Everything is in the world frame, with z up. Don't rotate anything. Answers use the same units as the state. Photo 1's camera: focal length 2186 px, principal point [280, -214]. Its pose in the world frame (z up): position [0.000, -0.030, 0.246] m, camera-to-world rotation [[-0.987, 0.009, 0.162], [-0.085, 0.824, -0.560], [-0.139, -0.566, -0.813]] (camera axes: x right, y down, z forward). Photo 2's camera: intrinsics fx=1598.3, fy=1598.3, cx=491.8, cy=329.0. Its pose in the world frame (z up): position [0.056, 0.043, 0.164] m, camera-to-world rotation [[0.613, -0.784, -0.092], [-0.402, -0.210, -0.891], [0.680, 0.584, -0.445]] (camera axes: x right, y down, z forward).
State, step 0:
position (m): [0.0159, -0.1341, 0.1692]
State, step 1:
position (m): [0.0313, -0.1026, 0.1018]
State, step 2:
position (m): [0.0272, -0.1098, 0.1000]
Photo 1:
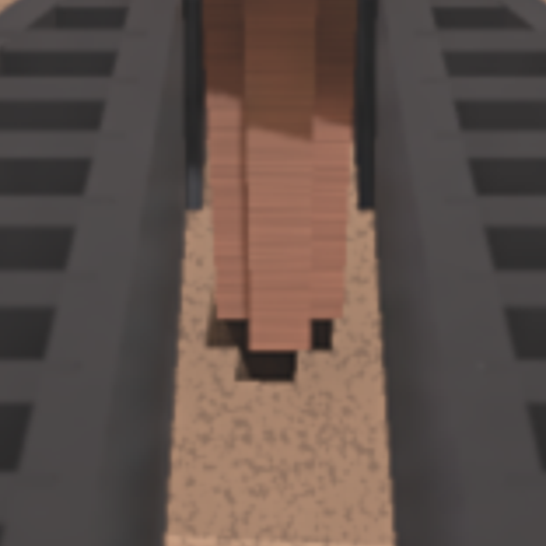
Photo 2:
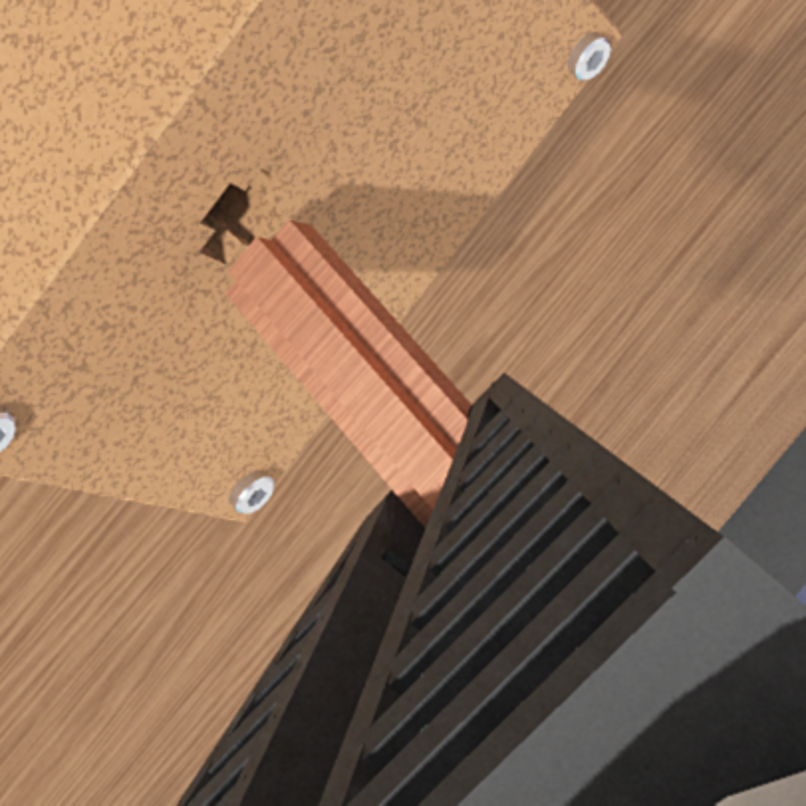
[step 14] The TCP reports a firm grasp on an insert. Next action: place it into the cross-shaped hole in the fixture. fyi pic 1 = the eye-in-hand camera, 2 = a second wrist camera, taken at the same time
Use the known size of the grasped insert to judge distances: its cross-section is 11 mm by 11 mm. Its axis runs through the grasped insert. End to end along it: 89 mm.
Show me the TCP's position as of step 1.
[0.0313, -0.1026, 0.1018]
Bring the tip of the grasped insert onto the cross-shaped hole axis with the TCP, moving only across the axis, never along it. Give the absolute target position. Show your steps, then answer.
Now at [0.0272, -0.1098, 0.1000]
Move by [0.0016, 0.0004, 0.0000]
x: 0.0272 + 0.0016 = 0.0288
y: -0.1098 + 0.0004 = -0.1094
z: 0.1000 + 0.0000 = 0.1000
Answer: [0.0288, -0.1094, 0.1000]
